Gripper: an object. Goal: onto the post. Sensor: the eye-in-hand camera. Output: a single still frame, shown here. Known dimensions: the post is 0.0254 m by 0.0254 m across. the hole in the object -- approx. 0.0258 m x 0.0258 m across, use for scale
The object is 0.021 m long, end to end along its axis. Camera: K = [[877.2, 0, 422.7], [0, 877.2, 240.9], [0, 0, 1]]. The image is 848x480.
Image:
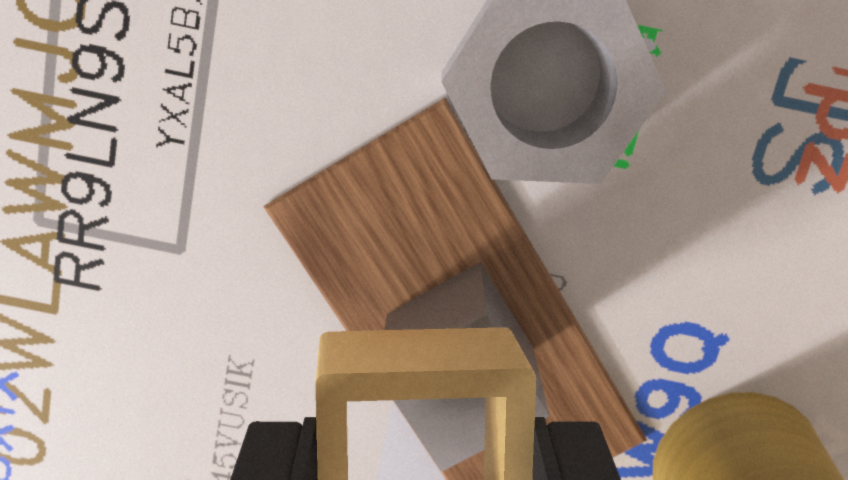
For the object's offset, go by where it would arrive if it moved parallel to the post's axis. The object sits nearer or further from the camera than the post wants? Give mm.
Nearer, 1 mm.

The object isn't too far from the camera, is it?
No, it isn't.

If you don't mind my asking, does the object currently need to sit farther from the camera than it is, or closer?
farther

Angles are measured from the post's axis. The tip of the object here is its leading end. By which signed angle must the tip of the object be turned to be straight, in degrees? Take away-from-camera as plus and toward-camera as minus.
-3°

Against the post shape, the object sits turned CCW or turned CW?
CW

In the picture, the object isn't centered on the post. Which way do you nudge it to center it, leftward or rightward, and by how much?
Rightward, 9 mm

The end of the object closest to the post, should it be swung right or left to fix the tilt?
It should be swung right.
